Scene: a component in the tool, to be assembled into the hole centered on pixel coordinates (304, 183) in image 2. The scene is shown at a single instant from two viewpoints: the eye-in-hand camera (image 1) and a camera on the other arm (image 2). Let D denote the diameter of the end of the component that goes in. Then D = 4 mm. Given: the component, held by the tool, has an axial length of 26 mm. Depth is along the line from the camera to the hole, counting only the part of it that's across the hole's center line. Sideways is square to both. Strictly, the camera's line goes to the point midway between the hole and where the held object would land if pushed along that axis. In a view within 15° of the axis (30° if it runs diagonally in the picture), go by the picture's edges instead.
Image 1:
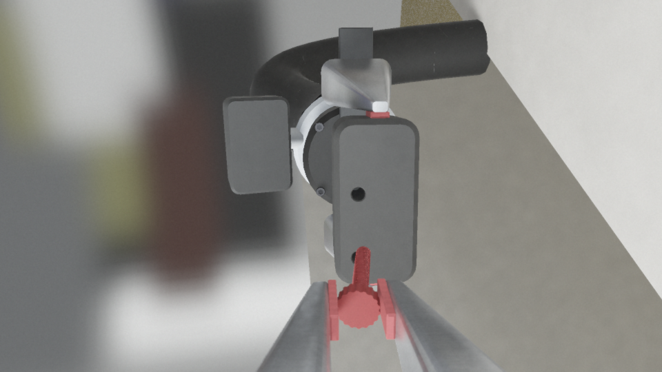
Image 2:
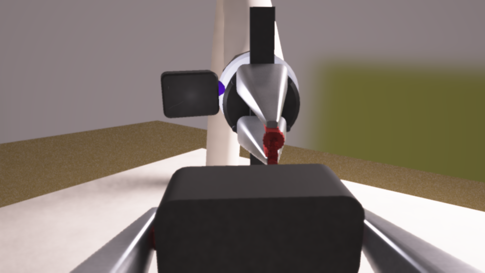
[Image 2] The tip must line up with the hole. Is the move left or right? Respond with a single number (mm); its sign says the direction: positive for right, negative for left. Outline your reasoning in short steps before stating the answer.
Tip at (272, 165), hole at (304, 183)
Gap along the axis ≈ 17.4 mm
Pushed straight in, it lands at (279, 183)
Its miss has a component of 22.3 px left
Scale that way ≈ 3.13 px/mm
Offset = 22.3 / 3.13 = 7.1 mm
=> 7.1
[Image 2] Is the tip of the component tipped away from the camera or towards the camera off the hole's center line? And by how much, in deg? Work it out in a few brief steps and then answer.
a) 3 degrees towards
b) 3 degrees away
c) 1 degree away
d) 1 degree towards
Tip at (272, 165)
20 mm back along its center line: (273, 143)
If it were straight, that would be at (266, 149)
The difference has a component of 2.6 px towards the camera
At about 2.23 px/mm, that's 2.6 / 2.23 = 1.2 mm
Its rear end leans asin(1.2 / 20) = 3° that way, so its tip points away from the camera
=> b
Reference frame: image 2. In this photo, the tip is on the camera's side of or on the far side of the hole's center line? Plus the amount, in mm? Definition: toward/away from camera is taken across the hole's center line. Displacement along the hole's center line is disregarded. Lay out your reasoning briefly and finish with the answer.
Image 2: tip at (272, 165), hole at (304, 183)
Image 1: tip at (363, 252), hole at (358, 257)
Let g be the gap along the axis, d the offset away from image 2's camera, and s the offset to the right in image 2
s ≈ -7.1 mm
In image 2 it looks 11.3 mm out along the axis: 0.44 g - 0.9 d - 0.07 s = 11.3
In image 1 it looks -1.1 mm out along the axis: 0.36 g + 0.58 d + 0.74 s = -1.1
Solving: g = 17.3 mm, d = -3.6 mm
=> Camera's side, 3.6 mm
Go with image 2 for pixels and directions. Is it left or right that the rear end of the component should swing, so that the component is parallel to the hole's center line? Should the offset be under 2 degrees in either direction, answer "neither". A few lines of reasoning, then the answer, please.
Tip at (272, 165)
20 mm back along its center line: (273, 143)
If it were straight, that would be at (266, 149)
The difference has a component of 9.0 px right
At about 2.34 px/mm, that's 9.0 / 2.34 = 3.8 mm
Its rear end leans asin(3.8 / 20) = 11° that way, so its tip points left
=> Left
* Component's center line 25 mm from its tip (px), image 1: (358, 307)
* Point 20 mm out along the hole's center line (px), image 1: (364, 284)
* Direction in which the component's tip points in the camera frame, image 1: [0.11, -0.34, 0.93]
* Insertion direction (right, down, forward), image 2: [0.04, 0.25, -0.97]
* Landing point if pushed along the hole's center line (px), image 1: (358, 233)
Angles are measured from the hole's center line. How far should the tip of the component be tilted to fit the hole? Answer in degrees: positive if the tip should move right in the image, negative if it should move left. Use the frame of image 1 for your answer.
-10°
